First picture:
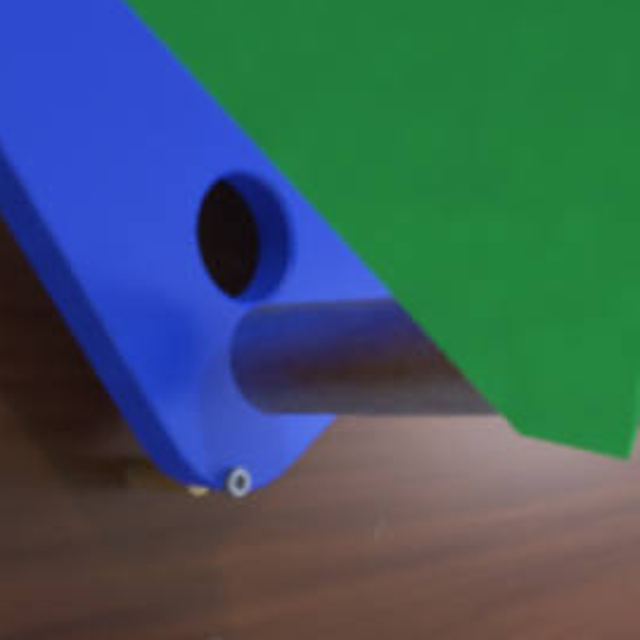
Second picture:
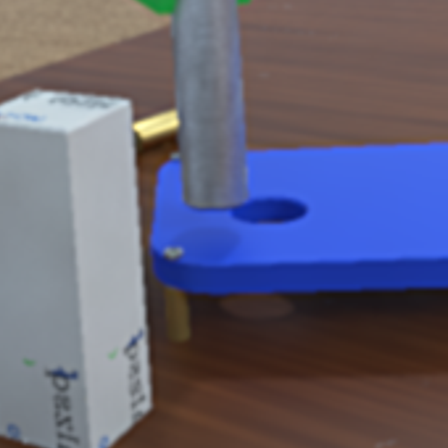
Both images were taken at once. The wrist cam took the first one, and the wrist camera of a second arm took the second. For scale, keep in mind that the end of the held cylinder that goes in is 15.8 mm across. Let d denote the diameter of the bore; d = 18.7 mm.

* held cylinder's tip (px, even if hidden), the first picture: (267, 359)
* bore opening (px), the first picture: (249, 239)
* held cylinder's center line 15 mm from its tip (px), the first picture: (348, 357)
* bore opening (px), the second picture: (268, 209)
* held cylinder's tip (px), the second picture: (215, 202)
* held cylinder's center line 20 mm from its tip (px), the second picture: (210, 120)
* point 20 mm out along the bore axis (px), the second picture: (264, 131)
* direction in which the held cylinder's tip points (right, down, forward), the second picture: [0.07, 0.99, 0.08]
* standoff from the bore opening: 6.8 mm
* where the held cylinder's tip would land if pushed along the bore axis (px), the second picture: (217, 230)
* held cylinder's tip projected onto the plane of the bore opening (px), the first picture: (232, 358)
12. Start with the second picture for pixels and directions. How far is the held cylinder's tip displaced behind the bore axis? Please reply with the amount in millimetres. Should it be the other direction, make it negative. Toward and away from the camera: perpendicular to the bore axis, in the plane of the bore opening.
-12.7
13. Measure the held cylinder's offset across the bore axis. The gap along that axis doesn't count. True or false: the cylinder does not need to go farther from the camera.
False
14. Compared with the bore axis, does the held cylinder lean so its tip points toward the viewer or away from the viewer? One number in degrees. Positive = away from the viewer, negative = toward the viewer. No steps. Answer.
-3
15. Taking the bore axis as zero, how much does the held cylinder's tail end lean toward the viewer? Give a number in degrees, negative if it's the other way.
-3
